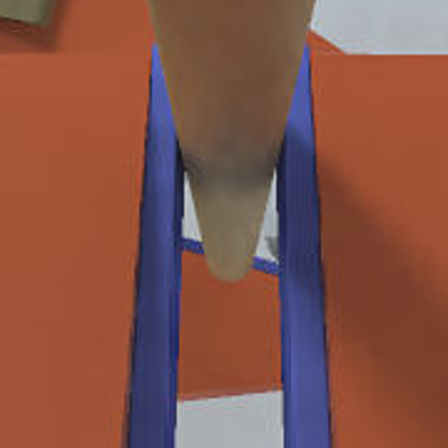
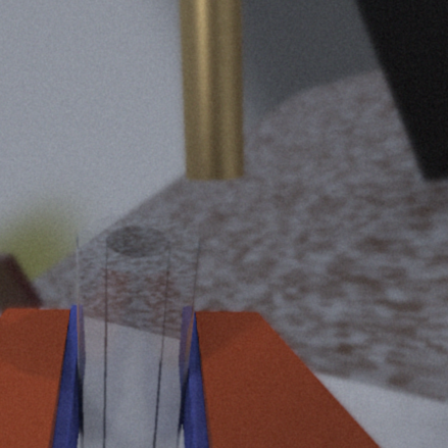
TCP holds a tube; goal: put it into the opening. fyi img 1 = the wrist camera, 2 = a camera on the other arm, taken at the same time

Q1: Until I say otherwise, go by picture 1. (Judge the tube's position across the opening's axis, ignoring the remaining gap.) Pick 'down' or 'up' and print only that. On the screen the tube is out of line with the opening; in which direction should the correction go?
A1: up
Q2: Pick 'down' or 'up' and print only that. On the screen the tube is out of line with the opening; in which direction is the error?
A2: down
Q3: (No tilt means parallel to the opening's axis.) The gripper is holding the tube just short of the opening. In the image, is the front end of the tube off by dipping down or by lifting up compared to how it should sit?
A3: down
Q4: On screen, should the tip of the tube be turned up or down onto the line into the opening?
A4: up
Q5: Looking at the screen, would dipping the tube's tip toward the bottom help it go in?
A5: No
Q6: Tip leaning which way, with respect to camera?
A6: Away from the camera.
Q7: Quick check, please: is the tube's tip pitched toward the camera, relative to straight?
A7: No
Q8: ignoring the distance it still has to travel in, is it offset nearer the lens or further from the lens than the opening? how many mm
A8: further from the lens, 4.6 mm
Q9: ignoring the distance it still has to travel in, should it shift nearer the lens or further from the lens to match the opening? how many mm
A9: nearer the lens, 4.6 mm
